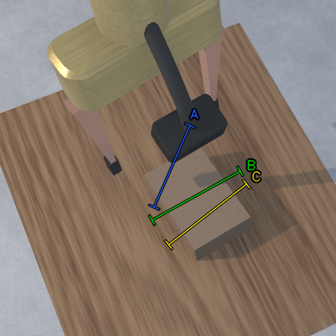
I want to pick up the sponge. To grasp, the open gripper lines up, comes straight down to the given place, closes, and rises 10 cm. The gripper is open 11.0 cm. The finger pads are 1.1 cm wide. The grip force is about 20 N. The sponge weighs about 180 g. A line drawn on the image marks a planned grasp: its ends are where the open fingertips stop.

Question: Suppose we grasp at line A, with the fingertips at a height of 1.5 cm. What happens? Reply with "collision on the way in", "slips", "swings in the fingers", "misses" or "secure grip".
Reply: slips
